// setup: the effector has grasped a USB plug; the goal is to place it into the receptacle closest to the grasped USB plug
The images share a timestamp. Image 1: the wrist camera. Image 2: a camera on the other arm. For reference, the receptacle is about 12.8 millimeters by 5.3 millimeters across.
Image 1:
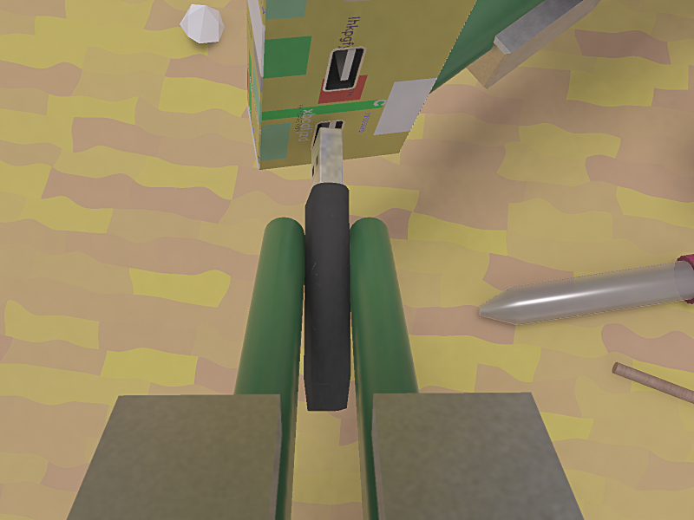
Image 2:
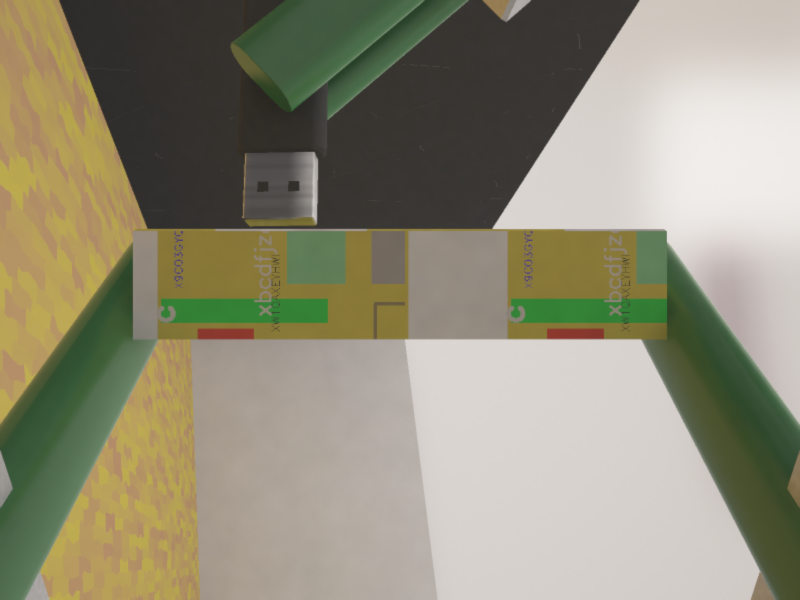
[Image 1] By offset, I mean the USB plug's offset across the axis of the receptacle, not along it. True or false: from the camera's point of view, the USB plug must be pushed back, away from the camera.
True

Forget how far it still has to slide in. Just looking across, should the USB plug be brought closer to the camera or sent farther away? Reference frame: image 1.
farther away

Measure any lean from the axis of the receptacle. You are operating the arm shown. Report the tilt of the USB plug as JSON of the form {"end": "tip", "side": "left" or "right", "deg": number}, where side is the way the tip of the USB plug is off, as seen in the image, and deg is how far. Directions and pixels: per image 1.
{"end": "tip", "side": "right", "deg": 10}

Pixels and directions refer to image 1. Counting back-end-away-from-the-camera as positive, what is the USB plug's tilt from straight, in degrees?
-2 degrees

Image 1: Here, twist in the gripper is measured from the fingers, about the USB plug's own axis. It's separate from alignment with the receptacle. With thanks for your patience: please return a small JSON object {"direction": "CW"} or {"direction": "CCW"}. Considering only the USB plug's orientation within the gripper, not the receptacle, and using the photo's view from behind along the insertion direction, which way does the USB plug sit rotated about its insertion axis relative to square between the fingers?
{"direction": "CW"}

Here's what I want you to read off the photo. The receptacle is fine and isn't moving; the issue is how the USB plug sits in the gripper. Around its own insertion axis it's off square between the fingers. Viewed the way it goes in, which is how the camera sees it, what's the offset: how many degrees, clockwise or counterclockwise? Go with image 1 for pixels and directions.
9 degrees clockwise

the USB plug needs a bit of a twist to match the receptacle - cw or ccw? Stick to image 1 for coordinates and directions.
ccw
